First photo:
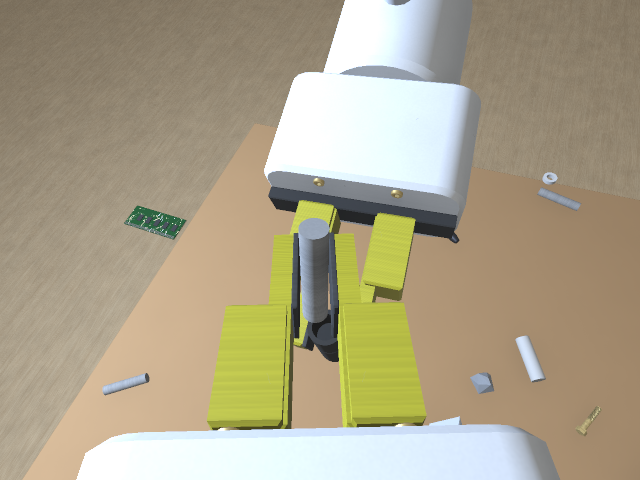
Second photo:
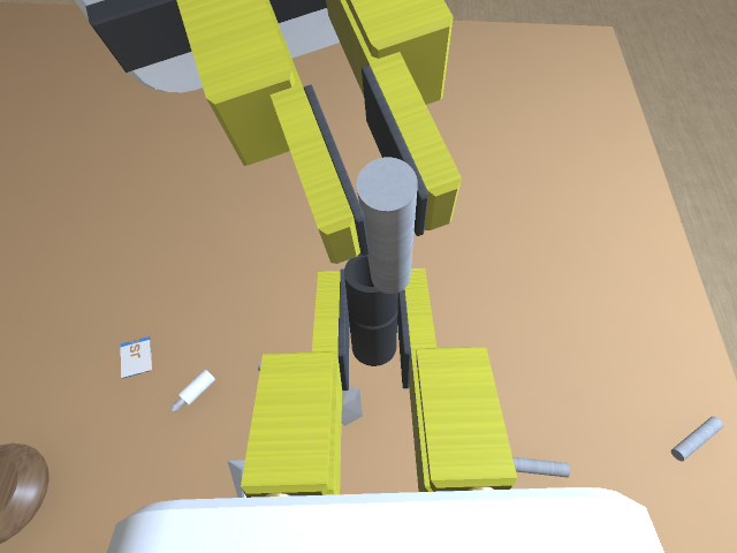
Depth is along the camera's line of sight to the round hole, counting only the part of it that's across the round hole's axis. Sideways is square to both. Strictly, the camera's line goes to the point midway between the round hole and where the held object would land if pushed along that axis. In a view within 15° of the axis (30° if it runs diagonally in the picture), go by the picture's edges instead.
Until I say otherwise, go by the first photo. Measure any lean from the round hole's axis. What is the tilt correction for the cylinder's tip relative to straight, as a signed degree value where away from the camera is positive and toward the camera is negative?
+14°
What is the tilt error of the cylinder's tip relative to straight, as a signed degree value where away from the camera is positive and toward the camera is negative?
-14°
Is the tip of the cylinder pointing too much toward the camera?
Yes
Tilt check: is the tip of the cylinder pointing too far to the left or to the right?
left
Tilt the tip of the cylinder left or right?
Right
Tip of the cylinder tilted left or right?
Left
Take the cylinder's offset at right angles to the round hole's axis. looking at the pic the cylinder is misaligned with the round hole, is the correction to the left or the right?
to the right
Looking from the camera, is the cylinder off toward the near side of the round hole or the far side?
Far side
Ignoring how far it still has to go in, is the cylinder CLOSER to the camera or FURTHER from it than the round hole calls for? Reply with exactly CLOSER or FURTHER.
FURTHER
